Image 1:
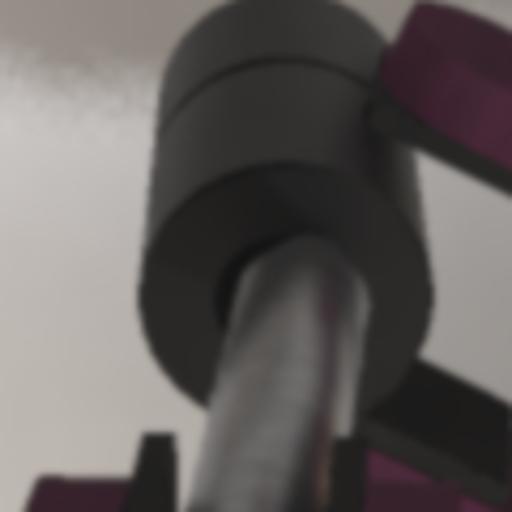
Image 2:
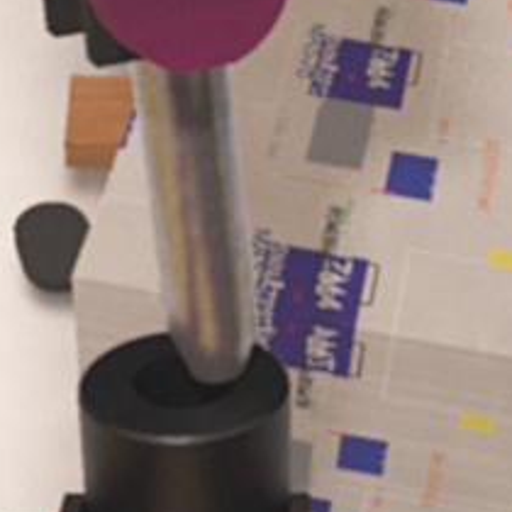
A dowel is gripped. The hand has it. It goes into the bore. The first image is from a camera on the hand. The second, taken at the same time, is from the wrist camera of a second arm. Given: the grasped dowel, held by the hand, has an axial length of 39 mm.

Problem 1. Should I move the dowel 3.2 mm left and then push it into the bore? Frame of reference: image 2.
No. Swing the dowel's tail end 5° right and 4° to the near side, pivoting on its tip. Then make that move, and push it straight in.
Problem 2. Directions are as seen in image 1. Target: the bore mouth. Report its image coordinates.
(286, 301)
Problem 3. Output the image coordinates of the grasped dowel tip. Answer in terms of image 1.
(309, 269)
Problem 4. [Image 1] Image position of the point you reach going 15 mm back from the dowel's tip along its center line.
(288, 378)
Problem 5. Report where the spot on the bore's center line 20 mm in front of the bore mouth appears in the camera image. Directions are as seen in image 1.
(288, 438)
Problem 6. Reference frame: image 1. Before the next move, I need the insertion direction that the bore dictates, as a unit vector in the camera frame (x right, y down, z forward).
[-0.05, -0.30, 0.95]
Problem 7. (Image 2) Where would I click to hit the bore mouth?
(184, 380)
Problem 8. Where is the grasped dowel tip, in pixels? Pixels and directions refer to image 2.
(218, 369)
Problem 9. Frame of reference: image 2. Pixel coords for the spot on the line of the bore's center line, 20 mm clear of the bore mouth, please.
(176, 183)
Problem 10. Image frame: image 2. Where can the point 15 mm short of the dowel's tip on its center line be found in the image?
(199, 219)
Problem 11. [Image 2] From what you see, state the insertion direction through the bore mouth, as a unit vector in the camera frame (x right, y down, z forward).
[0.00, 0.90, 0.44]
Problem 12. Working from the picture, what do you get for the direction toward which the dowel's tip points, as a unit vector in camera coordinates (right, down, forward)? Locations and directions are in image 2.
[0.09, 0.92, 0.38]
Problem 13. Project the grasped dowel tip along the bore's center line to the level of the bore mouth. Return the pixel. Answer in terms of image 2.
(219, 380)
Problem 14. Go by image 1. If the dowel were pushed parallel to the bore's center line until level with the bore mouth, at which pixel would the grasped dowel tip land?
(309, 261)
